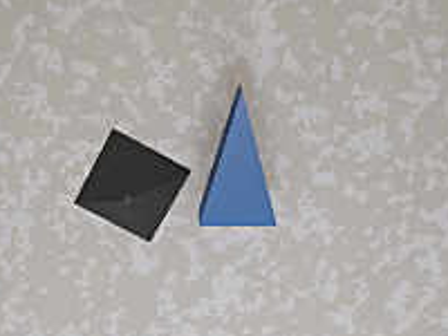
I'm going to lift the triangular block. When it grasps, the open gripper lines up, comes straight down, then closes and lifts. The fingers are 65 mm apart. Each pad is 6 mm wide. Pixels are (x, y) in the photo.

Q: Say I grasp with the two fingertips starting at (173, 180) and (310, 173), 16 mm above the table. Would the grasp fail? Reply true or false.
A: false
